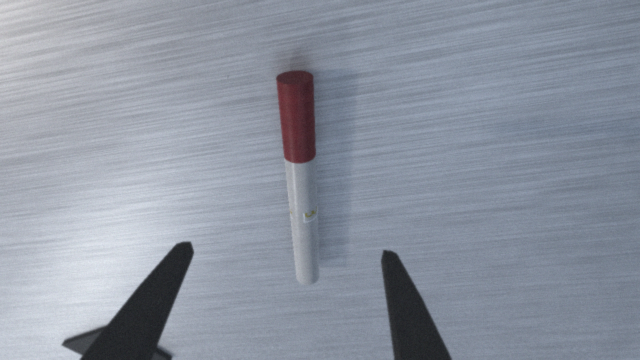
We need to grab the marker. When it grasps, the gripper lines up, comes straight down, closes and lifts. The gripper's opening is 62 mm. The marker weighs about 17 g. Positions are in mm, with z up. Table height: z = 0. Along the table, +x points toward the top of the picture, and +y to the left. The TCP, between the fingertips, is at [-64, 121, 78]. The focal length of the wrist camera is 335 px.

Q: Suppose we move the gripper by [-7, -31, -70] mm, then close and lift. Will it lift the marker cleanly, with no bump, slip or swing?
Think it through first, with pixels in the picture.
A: Open fingertips: [302, 149] and [425, 154]
Their height above the table: 8 mm
Way in: a finger hits the marker at [298, 153].
Answer: No.
